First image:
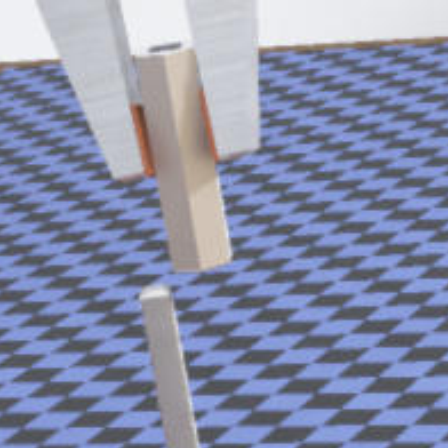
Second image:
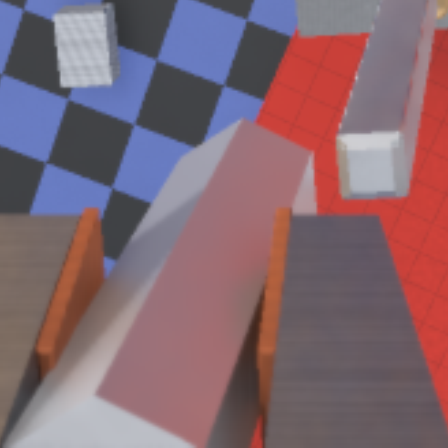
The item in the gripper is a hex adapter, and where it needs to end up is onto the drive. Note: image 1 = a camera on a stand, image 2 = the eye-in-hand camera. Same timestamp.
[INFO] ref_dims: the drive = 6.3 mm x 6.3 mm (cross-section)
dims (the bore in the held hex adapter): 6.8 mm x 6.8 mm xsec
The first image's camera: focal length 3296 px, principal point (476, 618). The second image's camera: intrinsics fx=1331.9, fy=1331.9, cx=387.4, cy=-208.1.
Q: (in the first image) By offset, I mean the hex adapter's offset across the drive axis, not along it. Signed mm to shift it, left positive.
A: 11 mm

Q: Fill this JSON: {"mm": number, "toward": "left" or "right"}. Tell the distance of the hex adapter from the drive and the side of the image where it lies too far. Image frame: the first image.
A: {"mm": 11, "toward": "right"}
